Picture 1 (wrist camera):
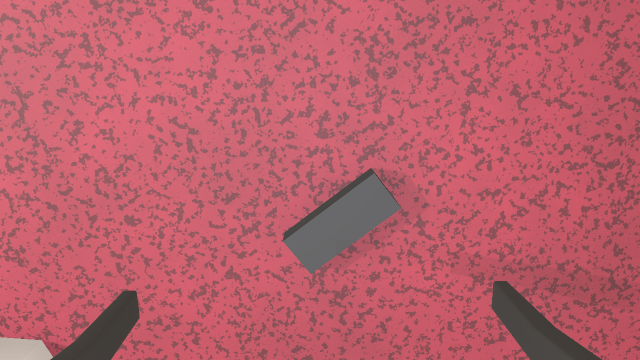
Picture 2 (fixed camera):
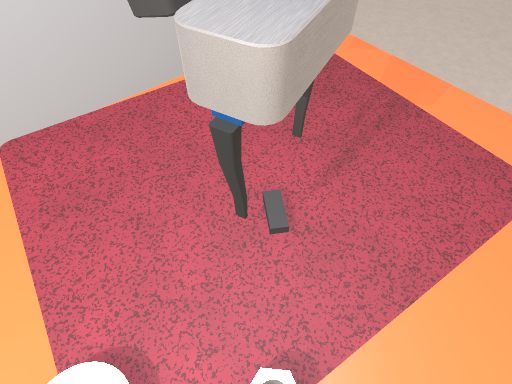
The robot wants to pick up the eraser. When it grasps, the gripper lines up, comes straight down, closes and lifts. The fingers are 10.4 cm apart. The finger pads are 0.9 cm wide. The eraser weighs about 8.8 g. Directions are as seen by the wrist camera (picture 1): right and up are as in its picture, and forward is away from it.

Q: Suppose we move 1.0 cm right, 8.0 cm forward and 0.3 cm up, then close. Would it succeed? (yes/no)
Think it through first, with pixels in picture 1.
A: Open fingertips: (227, 252) and (452, 247)
Their height above the table: 0.3 cm
Way in: clear.
The fingers overlap it by 0.8 cm from their tips.
They meet a corner or a slope.
That's too steep for friction to hold.
Answer: no
